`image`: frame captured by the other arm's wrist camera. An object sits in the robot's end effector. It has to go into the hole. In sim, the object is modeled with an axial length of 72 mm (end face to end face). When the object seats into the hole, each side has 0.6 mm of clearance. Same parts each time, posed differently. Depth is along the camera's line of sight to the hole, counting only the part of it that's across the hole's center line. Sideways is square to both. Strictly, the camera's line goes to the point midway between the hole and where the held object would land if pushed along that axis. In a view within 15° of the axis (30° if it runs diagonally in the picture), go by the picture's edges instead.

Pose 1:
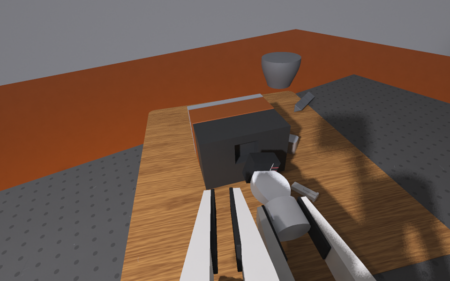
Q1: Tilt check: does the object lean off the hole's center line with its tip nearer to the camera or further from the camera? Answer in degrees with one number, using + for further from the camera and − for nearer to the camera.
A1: -4
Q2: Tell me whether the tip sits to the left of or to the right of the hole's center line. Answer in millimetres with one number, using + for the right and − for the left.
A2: 5
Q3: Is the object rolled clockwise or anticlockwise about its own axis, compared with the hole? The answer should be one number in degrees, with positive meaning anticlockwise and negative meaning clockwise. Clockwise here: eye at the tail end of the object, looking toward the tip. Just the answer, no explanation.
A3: -15
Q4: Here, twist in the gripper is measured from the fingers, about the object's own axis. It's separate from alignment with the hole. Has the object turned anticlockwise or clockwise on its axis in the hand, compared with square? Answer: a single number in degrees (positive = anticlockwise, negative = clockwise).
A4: -15
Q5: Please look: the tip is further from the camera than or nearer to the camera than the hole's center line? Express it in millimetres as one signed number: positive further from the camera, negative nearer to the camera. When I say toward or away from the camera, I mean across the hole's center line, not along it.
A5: -10

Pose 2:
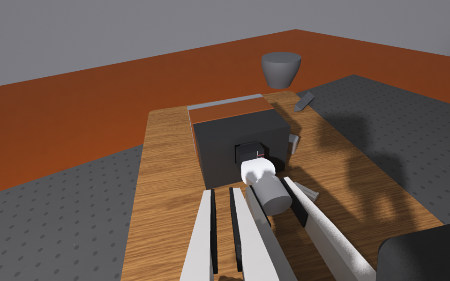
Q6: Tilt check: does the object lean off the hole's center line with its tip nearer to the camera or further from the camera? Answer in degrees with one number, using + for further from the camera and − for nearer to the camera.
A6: 0
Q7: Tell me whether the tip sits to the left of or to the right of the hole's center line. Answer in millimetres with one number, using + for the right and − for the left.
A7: 0
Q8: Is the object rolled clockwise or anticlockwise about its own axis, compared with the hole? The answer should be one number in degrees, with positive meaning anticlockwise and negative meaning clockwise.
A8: 0
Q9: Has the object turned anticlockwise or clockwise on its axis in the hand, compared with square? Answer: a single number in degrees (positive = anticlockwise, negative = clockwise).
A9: 0
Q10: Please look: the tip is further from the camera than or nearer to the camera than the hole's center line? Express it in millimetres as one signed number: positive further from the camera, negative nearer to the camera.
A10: 0

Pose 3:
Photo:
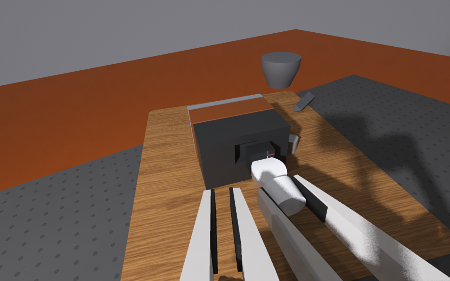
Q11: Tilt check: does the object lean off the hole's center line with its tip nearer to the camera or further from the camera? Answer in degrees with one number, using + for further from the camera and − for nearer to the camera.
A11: 0
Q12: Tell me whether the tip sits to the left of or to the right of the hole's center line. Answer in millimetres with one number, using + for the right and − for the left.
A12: 9
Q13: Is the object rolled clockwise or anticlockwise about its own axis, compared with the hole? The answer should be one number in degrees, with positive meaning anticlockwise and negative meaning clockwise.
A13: 0
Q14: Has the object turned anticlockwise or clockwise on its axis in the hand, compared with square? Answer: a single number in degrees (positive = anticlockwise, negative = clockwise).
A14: 0

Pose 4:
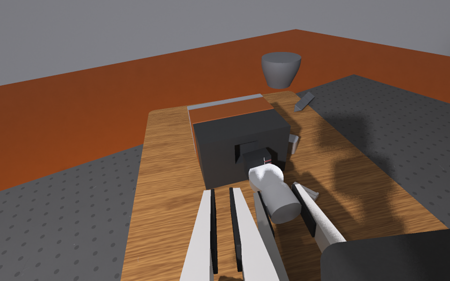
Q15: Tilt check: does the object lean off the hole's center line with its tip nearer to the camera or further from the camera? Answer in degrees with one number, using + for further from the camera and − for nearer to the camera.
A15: 1
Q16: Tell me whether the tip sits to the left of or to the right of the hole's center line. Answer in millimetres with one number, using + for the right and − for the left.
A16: 3
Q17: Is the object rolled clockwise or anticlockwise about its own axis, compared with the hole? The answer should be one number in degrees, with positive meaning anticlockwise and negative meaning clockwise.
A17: 4
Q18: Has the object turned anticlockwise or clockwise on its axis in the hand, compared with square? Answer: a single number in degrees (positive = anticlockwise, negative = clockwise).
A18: 0
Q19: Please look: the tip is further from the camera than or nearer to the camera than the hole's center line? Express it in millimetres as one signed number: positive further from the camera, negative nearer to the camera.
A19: 6

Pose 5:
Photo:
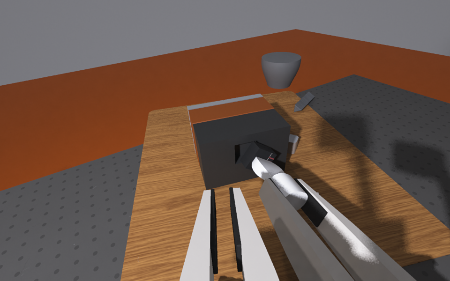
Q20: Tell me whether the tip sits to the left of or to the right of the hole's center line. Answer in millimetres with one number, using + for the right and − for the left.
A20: 7
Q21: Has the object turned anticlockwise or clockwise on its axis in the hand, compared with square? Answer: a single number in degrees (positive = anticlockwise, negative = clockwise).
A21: -14

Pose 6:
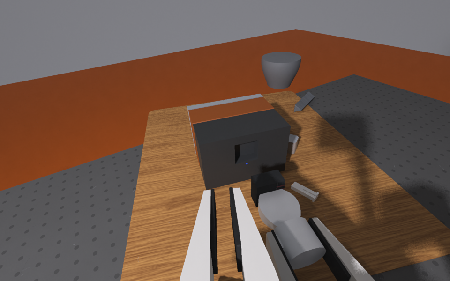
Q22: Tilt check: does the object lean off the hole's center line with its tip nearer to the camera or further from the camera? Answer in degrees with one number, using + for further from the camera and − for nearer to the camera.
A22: 0
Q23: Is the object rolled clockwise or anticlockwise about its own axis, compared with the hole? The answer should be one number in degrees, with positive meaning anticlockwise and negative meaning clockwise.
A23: 0
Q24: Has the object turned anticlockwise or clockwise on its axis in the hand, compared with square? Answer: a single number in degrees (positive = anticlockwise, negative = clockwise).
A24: -2
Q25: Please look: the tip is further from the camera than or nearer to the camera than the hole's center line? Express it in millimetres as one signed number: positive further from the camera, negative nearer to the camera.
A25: 0

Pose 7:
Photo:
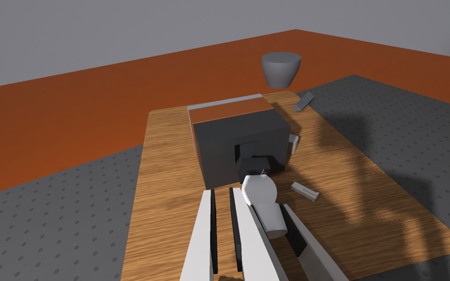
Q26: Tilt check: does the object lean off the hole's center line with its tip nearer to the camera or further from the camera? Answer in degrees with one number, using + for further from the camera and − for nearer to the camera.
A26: -10
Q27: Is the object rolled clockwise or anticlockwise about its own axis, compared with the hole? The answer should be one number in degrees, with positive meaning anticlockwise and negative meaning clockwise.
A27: -9
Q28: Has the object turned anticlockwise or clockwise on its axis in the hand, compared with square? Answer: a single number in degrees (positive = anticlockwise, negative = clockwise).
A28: 9
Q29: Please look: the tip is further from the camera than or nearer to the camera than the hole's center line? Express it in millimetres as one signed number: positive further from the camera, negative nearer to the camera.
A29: 5
